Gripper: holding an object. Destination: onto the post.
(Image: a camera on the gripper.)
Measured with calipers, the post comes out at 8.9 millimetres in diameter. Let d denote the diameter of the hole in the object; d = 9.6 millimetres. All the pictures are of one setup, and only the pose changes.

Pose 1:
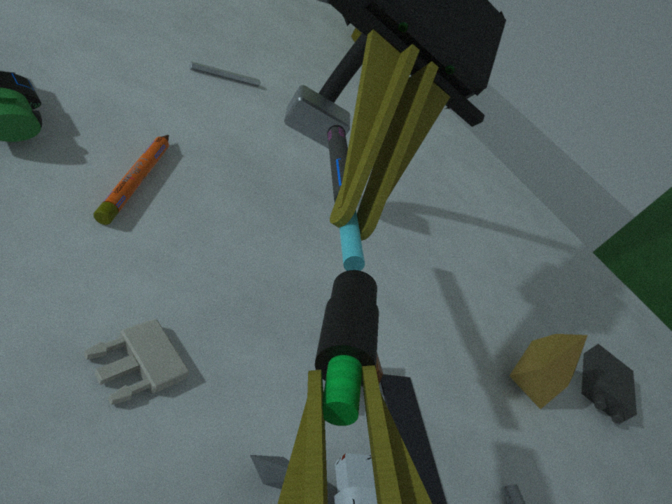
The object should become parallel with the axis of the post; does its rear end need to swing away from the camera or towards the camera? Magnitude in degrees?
Away, 5°

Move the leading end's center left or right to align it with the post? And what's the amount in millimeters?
Right, 0.8 mm
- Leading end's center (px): (355, 287)
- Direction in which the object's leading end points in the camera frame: [0.11, -0.56, 0.82]

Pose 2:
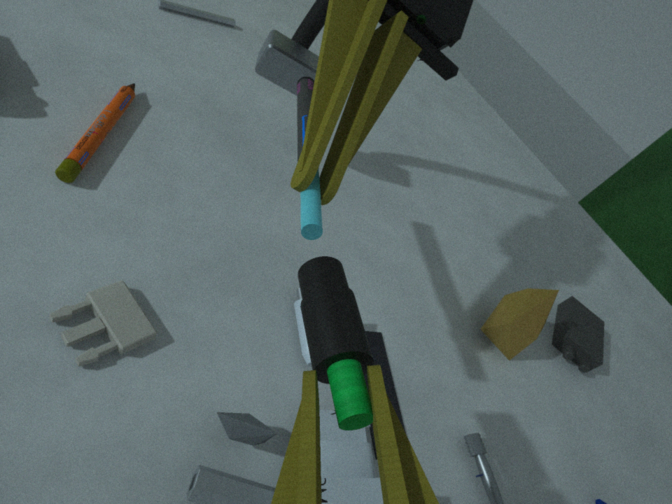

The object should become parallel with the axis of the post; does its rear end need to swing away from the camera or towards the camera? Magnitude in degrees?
Towards, 2°

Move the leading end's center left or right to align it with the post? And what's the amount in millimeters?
Left, 2.7 mm
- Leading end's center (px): (320, 271)
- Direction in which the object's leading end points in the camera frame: [-0.20, -0.72, 0.66]

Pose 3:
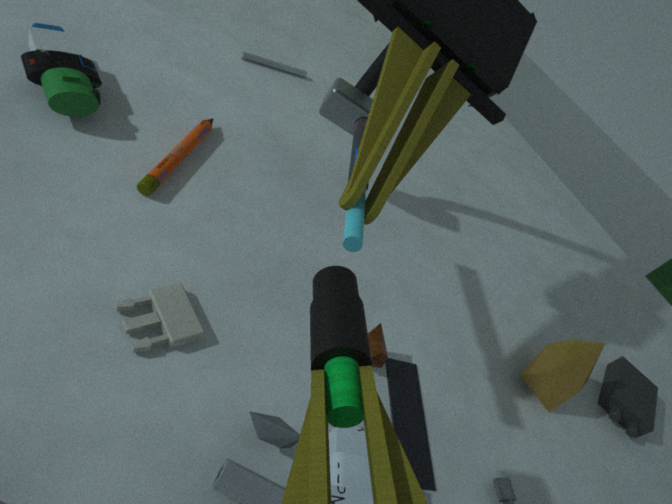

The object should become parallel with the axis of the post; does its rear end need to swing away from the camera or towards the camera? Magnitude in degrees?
Away, 1°

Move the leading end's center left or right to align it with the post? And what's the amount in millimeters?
Right, 5.8 mm
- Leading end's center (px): (334, 282)
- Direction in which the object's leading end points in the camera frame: [-0.05, -0.62, 0.79]

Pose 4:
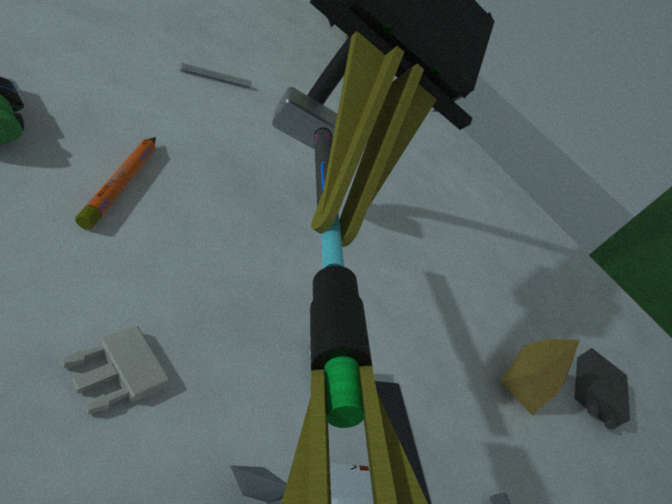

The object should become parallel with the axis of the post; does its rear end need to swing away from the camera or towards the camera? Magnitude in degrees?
0°

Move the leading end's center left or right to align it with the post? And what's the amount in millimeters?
0.0 mm
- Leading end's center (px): (334, 282)
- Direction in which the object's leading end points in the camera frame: [-0.05, -0.62, 0.79]

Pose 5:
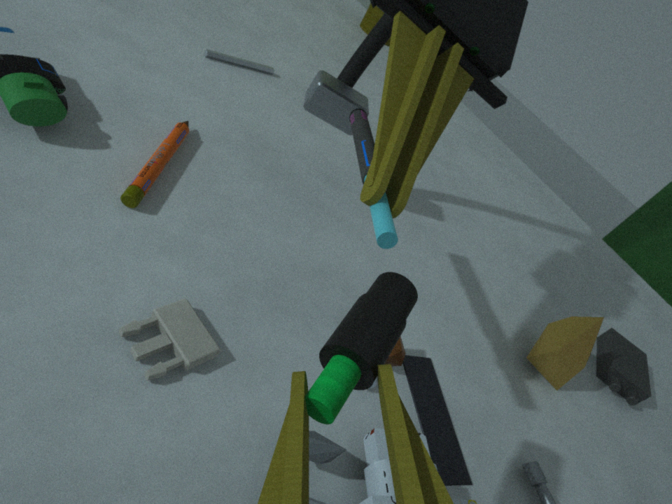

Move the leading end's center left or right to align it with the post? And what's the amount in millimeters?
Right, 1.0 mm
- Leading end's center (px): (396, 290)
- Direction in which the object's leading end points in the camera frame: [0.48, -0.55, 0.68]

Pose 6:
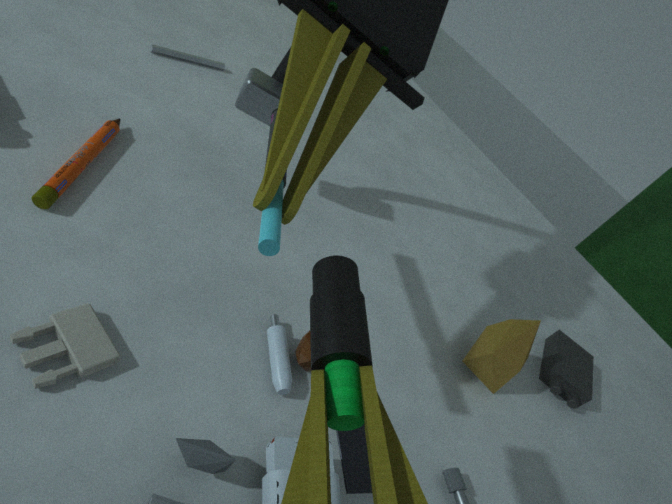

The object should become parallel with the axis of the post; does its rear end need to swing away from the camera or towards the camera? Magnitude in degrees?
Towards, 8°

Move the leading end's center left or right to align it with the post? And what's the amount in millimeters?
Left, 26.1 mm
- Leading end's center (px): (335, 270)
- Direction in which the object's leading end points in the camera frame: [-0.05, -0.73, 0.68]

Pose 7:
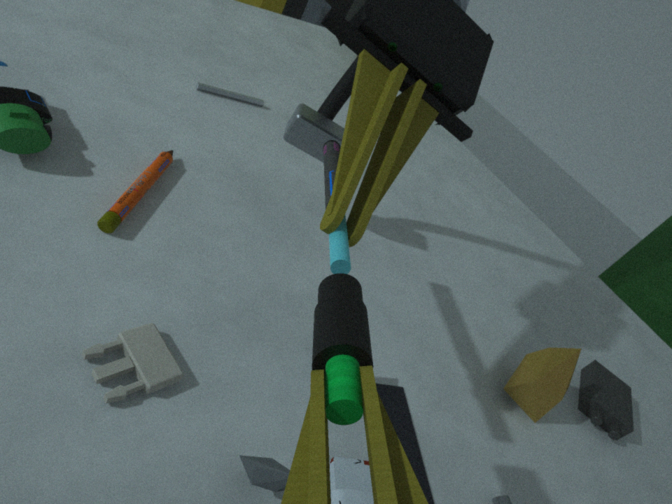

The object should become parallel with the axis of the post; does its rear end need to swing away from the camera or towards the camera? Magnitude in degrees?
Away, 3°

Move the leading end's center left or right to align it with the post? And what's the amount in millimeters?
Right, 1.0 mm
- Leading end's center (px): (340, 291)
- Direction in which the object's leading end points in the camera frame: [-0.01, -0.53, 0.85]

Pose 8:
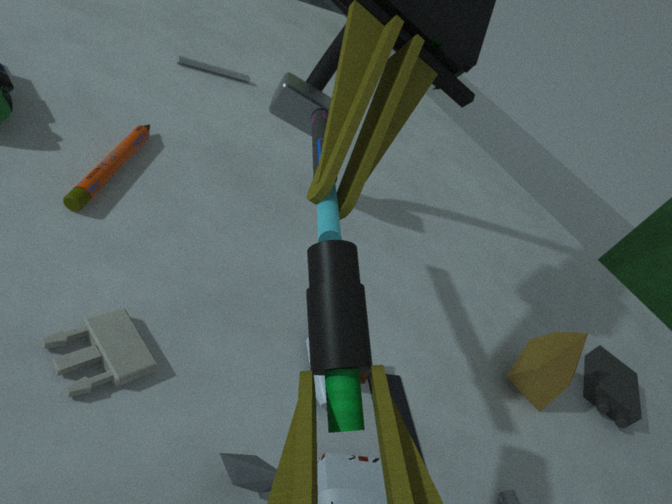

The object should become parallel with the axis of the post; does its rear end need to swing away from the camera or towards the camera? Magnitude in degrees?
Towards, 34°

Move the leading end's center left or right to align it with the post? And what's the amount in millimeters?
Left, 0.5 mm
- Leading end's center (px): (332, 249)
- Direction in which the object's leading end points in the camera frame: [-0.08, -0.94, 0.34]
